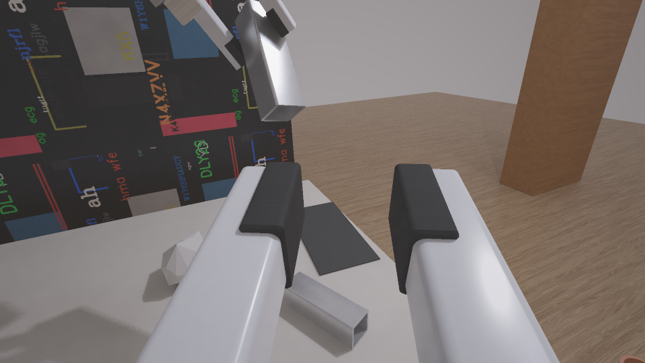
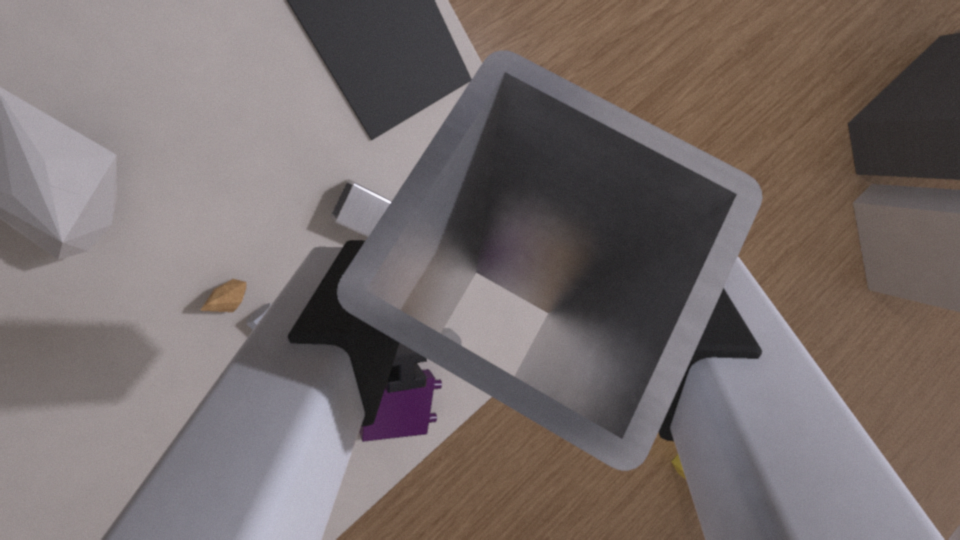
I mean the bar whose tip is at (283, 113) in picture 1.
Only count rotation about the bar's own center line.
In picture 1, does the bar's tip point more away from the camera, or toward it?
toward
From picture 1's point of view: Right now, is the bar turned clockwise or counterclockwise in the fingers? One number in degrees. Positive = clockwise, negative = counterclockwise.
-28
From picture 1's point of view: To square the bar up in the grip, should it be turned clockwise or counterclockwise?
clockwise
